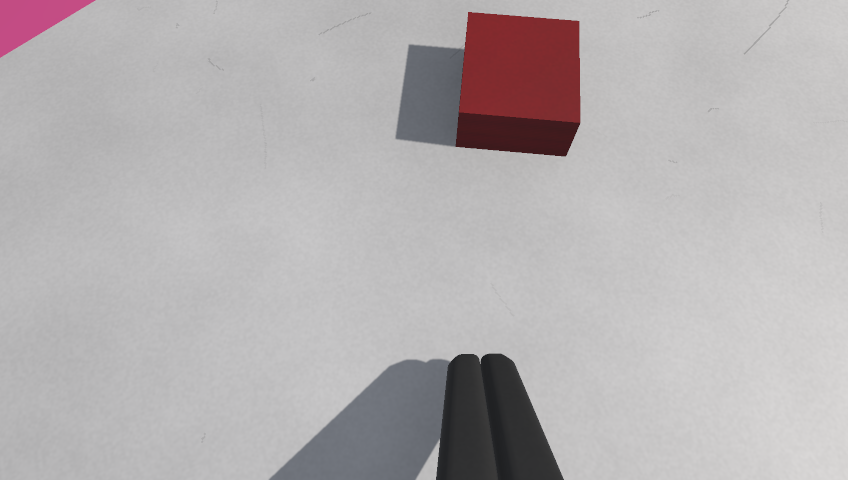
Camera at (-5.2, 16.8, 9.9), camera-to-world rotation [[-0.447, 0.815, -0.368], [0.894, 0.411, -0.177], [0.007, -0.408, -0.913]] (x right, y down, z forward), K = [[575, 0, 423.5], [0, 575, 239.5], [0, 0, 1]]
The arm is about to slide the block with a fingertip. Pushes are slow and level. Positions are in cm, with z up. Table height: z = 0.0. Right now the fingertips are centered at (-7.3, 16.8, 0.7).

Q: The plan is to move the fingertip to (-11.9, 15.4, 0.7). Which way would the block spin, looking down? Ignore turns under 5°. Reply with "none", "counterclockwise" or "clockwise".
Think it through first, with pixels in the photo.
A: The push goes from (479, 365) to (511, 120).
In the photo, it goes mostly up.
The center of mass is at (517, 84).
The push's line passes through the center of mass.
Pushing up, through the center of mass, slides it with almost no turn.
Answer: none
